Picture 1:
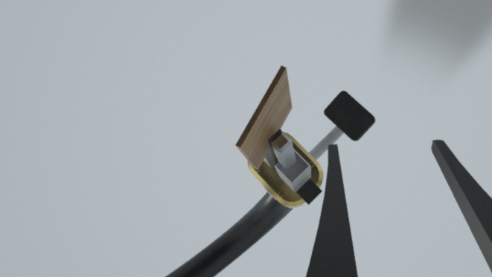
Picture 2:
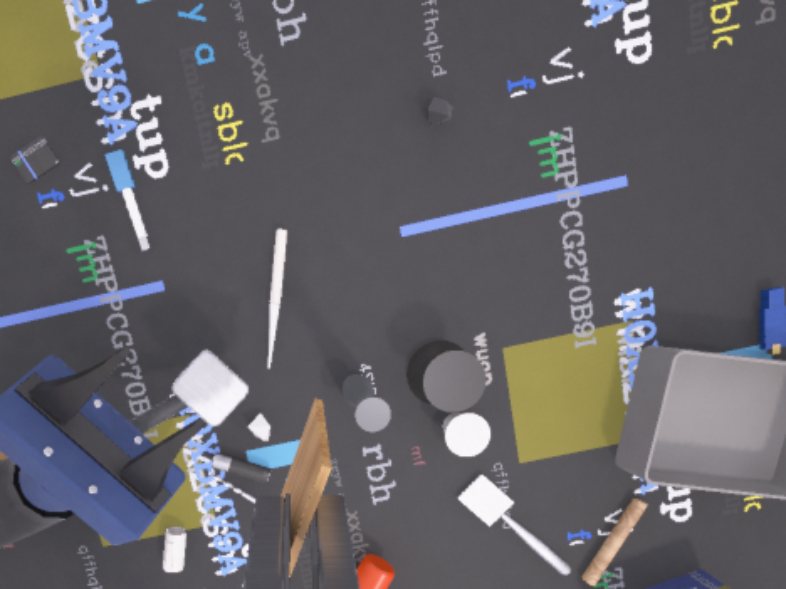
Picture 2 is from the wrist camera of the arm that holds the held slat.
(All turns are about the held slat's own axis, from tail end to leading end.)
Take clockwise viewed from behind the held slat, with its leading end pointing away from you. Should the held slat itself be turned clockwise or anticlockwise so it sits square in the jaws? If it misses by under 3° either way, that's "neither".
anticlockwise
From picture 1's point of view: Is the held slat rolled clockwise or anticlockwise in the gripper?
anticlockwise
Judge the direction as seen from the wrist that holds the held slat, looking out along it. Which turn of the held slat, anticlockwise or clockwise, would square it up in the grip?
anticlockwise
